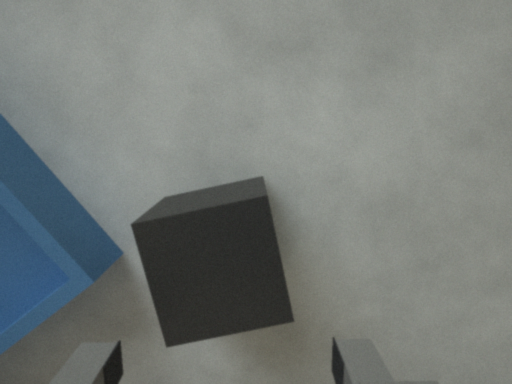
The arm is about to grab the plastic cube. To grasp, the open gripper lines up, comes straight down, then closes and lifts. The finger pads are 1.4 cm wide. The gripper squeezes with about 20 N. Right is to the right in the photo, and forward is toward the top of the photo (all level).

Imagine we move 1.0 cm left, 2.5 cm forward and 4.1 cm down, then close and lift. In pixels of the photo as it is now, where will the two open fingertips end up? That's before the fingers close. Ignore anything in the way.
(128, 254) and (292, 253)

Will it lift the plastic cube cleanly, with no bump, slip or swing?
Yes.
